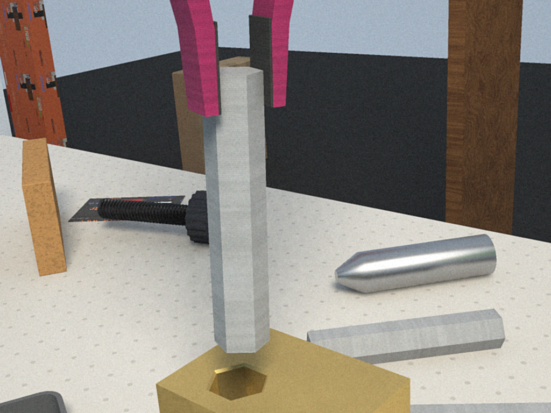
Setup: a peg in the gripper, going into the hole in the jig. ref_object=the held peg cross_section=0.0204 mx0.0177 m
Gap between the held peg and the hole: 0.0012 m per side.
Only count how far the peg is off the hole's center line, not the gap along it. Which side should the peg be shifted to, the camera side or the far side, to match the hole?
The far side, 4.5 mm.
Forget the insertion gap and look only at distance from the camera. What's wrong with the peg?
Too close to the camera.
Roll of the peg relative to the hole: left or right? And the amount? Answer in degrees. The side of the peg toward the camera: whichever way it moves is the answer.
20° left
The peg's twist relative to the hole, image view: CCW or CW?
CW
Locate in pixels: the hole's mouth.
(238, 380)
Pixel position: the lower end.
(242, 340)
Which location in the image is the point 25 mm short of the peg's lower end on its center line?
(239, 278)
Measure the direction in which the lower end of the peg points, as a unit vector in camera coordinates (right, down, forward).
[0.02, 0.94, 0.33]
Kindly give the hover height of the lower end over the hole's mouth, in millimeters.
20.0
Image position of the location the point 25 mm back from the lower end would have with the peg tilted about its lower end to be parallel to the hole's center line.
(236, 278)
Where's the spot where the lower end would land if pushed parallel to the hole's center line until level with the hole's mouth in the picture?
(246, 386)
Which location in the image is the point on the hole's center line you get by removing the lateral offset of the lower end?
(233, 335)
